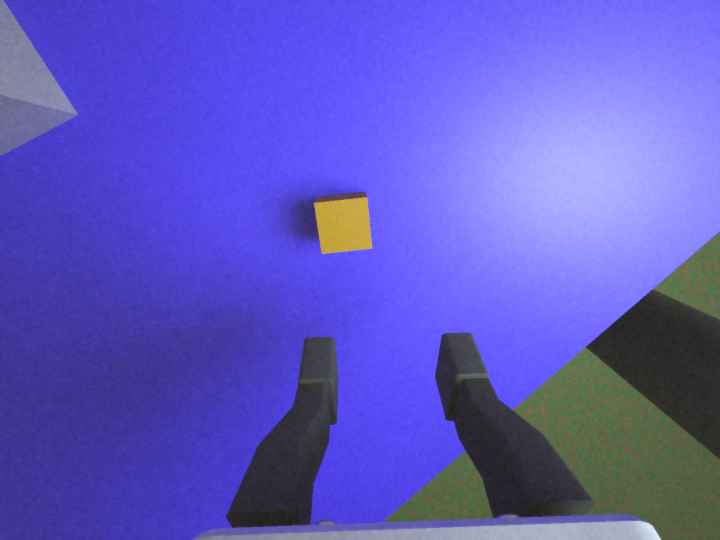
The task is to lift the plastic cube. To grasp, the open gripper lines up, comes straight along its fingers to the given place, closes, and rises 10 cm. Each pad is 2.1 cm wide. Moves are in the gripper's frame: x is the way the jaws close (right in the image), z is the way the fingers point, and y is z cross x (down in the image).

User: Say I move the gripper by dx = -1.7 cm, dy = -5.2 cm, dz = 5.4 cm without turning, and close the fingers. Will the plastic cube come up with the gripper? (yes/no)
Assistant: no

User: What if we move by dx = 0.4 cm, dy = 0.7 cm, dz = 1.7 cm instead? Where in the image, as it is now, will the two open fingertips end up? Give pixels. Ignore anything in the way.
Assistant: (348, 337) and (436, 334)

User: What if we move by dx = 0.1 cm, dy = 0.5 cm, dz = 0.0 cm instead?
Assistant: (341, 369) and (439, 366)

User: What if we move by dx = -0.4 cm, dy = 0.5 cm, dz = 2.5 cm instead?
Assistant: (330, 321) and (415, 318)

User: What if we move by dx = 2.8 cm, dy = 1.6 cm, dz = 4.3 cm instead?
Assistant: (399, 311) and (472, 308)

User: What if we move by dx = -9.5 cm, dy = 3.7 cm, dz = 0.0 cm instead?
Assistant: (113, 427) and (200, 424)

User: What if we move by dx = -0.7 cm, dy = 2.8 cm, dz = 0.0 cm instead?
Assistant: (322, 407) and (411, 404)

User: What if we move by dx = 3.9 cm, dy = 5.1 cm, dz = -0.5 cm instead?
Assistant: (433, 446) and (516, 444)
